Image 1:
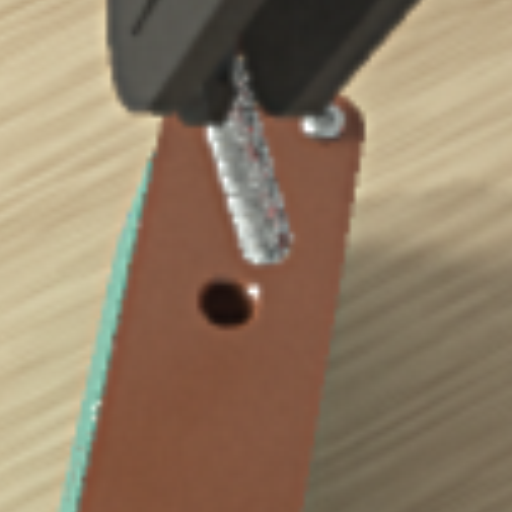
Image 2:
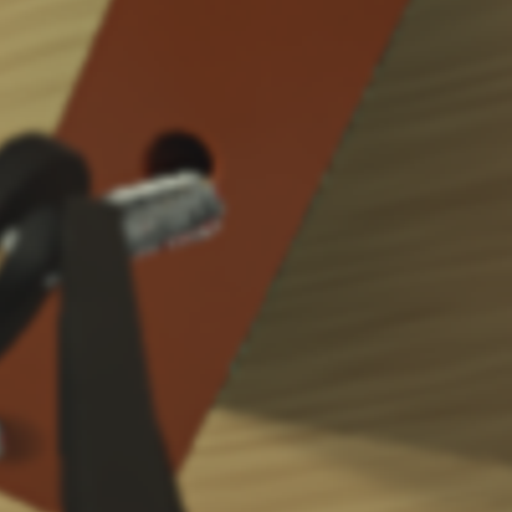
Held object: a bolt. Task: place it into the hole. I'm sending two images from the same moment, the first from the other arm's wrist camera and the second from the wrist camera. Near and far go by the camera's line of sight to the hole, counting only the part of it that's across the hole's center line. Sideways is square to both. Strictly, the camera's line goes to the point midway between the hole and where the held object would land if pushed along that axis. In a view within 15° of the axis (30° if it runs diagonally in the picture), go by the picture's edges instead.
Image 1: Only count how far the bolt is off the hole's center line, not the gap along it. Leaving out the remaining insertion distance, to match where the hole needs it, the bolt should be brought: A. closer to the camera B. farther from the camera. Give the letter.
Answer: A

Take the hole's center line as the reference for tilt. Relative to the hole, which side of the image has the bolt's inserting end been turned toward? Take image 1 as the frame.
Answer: Right

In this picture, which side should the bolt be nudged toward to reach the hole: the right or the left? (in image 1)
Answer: It should be nudged toward the left.

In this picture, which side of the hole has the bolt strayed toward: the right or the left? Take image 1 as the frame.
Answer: It has strayed toward the right.

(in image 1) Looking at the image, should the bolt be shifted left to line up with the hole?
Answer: Yes
